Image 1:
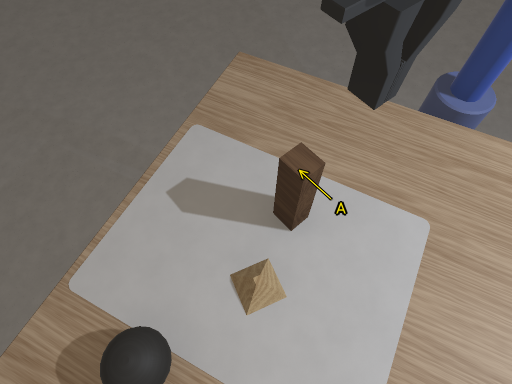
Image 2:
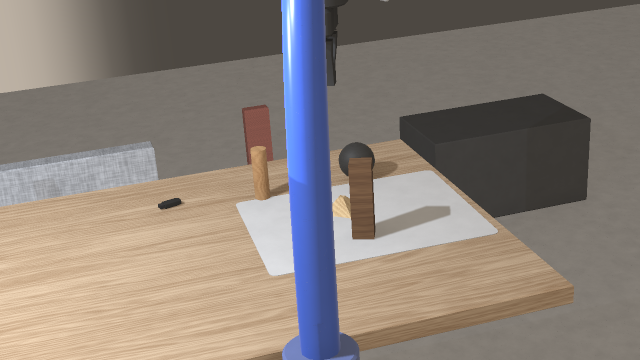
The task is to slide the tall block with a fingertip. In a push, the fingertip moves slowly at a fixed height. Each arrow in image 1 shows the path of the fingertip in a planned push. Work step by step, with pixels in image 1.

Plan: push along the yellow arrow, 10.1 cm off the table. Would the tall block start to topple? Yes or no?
Center of mass: (295, 191)
Path: (330, 198) to (299, 170)
The push is 10.1 cm up, and the edge of the base is 1.7 cm past the center of mass.
Tipping takes table friction over about 0.2, and most tables have more.
Answer: Yes
